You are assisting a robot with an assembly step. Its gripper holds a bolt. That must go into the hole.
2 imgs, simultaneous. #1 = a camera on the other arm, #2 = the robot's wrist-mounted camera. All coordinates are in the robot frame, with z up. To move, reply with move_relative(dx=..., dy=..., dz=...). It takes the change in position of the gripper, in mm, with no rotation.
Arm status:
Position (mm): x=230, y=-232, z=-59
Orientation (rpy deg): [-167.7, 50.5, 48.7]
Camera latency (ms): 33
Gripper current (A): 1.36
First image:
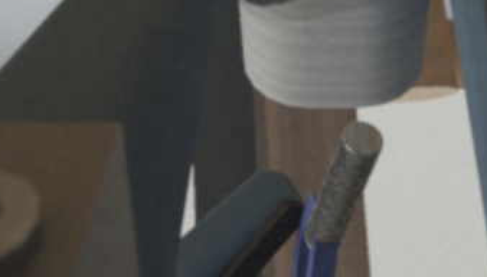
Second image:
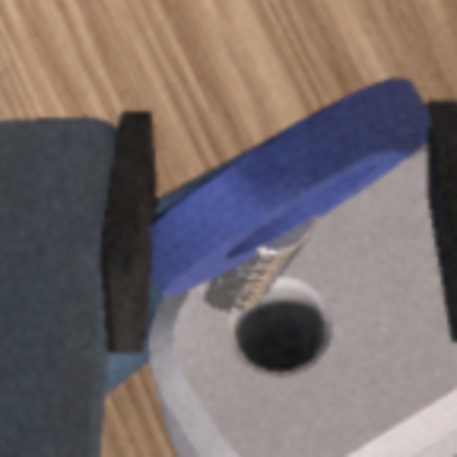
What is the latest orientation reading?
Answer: [-167.7, 50.5, 48.7]
